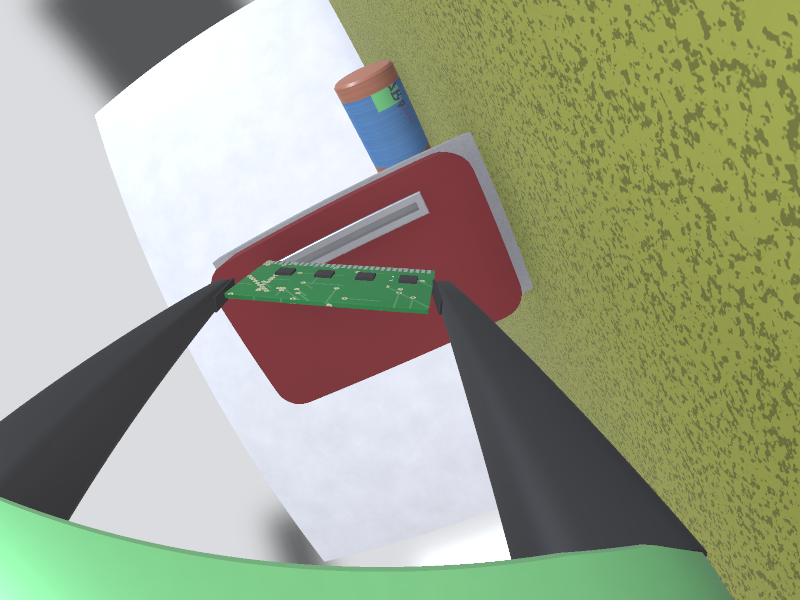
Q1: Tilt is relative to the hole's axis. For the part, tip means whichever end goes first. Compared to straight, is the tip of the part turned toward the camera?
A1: Yes
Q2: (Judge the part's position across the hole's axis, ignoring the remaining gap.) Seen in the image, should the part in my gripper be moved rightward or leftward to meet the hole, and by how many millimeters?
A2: Leftward, 5.8 mm
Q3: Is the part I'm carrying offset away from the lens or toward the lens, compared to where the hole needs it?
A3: It's offset away from the lens.
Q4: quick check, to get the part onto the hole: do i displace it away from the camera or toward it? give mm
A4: toward the camera, 5.6 mm
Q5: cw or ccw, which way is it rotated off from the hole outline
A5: cw
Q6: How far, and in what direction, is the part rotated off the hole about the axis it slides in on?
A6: 27 degrees clockwise
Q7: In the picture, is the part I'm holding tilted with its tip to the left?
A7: No
